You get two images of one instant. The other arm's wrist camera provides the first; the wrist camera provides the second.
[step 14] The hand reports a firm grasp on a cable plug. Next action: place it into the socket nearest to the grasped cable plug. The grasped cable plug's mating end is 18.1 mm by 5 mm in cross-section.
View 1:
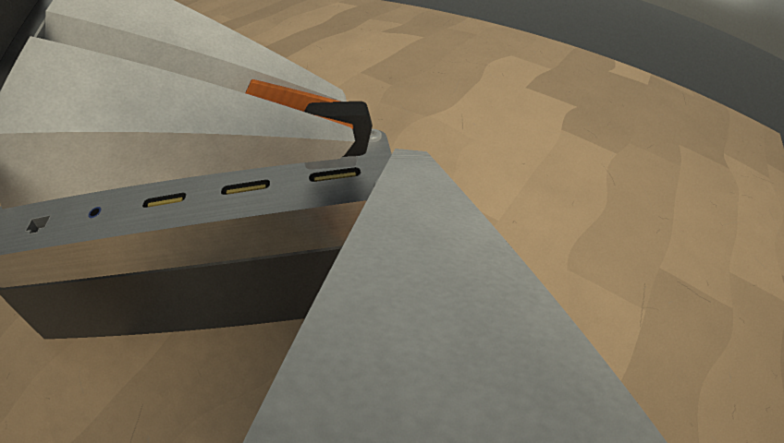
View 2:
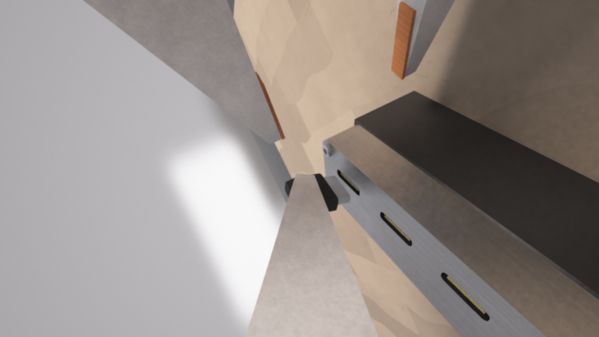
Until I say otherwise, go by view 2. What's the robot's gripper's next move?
Swing the cable plug's tail end 17 deg toward the bottom of the picture and 7 deg further from the camera, pivoting on its leading end. Turn it 4 deg clockwise, as seen from its tail end. Shift the cable plug 1 mm toward the top of the picture. Then push it straight in.
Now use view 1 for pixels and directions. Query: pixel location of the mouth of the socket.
[334, 174]
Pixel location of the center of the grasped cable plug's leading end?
[330, 162]
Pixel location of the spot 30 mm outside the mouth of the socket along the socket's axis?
[324, 99]
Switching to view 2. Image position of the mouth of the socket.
[347, 182]
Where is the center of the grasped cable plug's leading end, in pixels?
[341, 188]
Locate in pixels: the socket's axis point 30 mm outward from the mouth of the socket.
[296, 210]
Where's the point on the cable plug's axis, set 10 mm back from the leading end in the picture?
[323, 191]
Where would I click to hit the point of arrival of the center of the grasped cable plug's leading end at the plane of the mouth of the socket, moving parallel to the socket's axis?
[349, 184]
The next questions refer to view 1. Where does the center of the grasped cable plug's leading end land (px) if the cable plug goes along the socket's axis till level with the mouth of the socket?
[332, 173]
